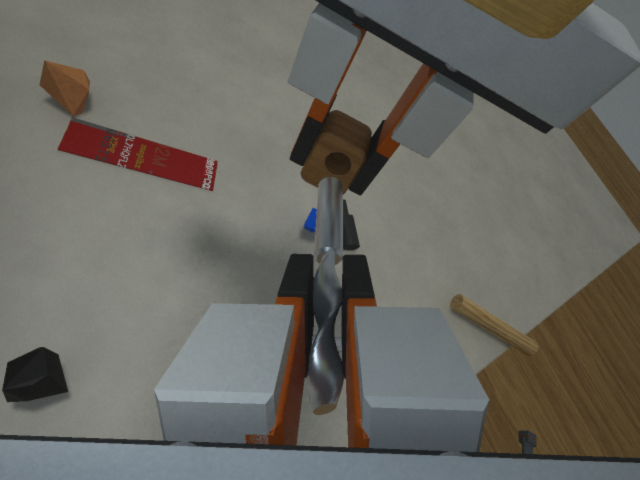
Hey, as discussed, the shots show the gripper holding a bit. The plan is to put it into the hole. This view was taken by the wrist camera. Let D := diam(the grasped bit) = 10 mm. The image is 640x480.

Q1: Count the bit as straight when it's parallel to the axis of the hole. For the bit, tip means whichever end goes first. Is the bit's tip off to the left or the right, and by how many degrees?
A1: The left, 11°
